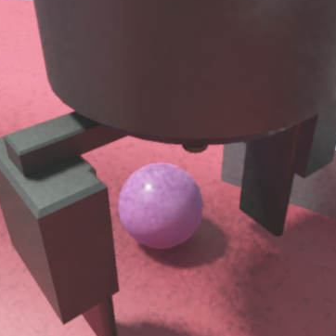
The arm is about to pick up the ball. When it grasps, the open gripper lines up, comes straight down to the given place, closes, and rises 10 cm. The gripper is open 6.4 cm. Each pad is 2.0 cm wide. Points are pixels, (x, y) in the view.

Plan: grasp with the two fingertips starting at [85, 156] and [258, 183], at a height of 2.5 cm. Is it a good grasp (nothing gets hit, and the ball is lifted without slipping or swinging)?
No
